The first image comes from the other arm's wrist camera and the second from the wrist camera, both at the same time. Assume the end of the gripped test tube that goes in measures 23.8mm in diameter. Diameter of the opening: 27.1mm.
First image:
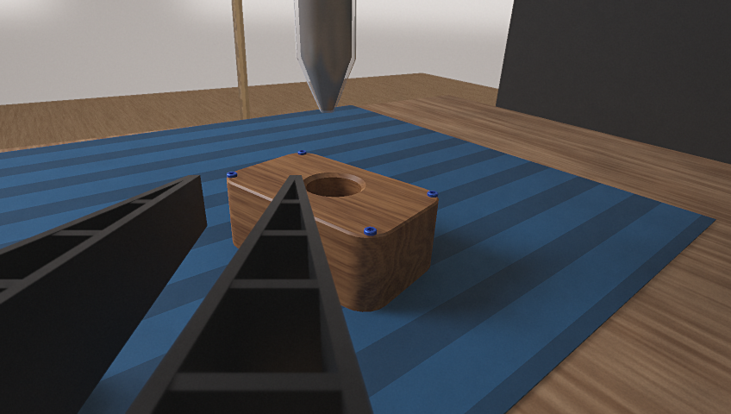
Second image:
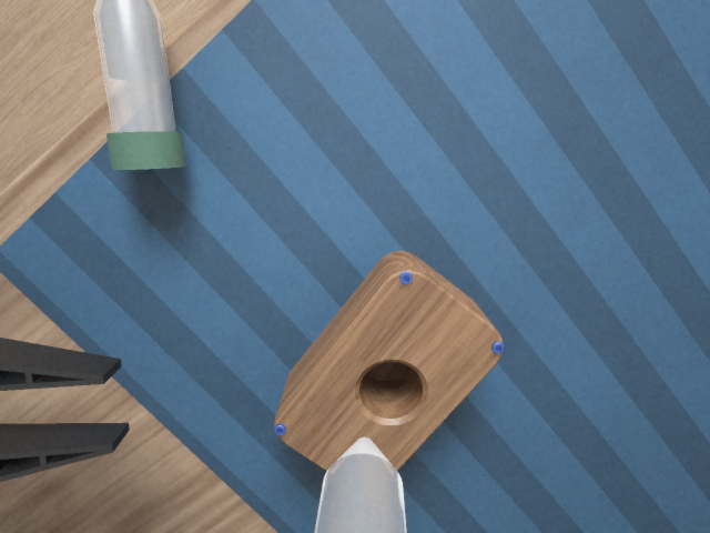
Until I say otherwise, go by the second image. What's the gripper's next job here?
Swing the gripped test tube's rear end 2.5° right, pivoting on its leading end. Move the gripped test tube 12 mm right and 4 mm away from the camera. Then guide it straight in.
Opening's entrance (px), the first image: [333, 183]
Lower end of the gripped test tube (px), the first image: [327, 111]
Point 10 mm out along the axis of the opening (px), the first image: [334, 164]
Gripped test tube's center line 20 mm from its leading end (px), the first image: [326, 62]
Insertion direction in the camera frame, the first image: [-0.04, 0.90, 0.43]
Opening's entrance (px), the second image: [391, 393]
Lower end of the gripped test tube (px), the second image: [364, 444]
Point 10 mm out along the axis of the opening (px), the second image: [393, 406]
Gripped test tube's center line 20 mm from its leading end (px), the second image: [362, 485]
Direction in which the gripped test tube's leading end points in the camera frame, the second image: [0.05, -0.23, 0.97]
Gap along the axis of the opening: 38 mm
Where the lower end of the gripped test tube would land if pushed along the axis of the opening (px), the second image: [362, 387]
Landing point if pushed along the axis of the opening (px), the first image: [326, 193]
